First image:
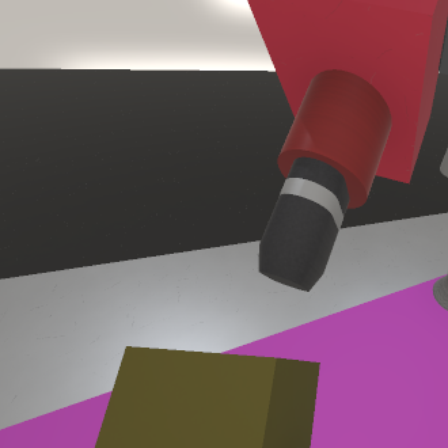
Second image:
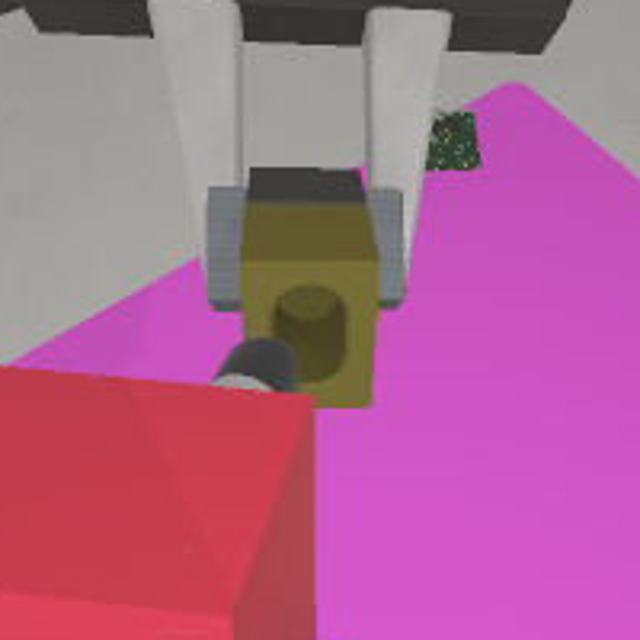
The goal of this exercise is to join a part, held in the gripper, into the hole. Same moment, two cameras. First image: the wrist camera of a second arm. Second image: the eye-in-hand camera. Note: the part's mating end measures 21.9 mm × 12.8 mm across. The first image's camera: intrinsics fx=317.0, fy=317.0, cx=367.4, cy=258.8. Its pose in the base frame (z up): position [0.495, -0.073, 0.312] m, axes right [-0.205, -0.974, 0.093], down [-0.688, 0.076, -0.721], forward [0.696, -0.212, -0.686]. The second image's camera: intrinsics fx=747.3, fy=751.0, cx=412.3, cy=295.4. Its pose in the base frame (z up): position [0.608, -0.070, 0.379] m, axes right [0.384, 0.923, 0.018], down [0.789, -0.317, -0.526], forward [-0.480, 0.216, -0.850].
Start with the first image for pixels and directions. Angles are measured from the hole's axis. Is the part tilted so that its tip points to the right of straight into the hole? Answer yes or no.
no
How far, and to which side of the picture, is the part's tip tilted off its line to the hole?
11° to the left
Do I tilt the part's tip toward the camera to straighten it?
Yes.
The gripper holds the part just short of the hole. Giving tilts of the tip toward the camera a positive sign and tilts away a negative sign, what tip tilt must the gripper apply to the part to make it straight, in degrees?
+9°
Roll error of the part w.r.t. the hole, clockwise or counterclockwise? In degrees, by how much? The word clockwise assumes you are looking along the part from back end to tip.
1 deg counterclockwise
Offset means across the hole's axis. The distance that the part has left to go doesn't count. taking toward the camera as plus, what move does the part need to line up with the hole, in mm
-5.5 mm
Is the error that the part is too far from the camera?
No
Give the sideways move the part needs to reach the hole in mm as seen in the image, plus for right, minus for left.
-5.9 mm
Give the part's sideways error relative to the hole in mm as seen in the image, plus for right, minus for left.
+5.9 mm
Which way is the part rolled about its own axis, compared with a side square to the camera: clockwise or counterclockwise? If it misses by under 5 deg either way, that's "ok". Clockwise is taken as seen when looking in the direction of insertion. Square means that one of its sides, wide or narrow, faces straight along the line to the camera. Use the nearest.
Clockwise
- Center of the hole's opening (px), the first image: (244, 356)
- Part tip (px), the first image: (285, 282)
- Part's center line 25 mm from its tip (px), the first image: (321, 187)
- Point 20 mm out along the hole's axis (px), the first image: (261, 270)
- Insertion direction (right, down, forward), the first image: [-0.07, 0.94, -0.33]
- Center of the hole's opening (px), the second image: (310, 339)
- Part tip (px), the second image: (270, 377)
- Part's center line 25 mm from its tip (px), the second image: (227, 465)
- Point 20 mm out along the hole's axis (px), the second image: (313, 401)
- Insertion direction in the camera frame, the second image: [-0.14, -0.50, 0.85]
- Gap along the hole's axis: 16.7 mm
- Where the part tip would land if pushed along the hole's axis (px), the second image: (272, 327)
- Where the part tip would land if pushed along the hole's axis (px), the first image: (273, 358)
